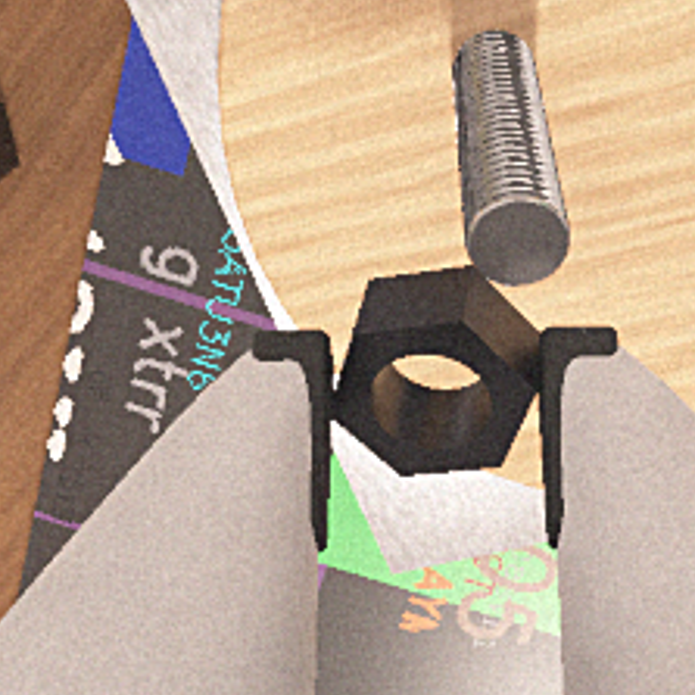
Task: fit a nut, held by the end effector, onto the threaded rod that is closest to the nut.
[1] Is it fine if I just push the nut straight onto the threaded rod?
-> Not yet. Tilt the nut's back end 8 deg to the right, pivoting on its leading end. Move the nut 9 mm to the right and 6 mm nearer to the camera. Then slide it straight on.
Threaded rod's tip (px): (518, 244)
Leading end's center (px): (441, 344)
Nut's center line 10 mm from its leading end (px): (430, 402)
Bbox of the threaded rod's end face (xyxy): [466, 198, 570, 288]
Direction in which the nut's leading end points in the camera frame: [0.12, -0.65, 0.75]
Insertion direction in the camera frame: [-0.02, -0.65, 0.76]
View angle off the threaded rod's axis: 32 deg
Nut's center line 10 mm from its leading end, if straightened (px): (443, 402)
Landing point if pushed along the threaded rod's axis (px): (439, 299)
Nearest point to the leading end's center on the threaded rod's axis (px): (524, 288)
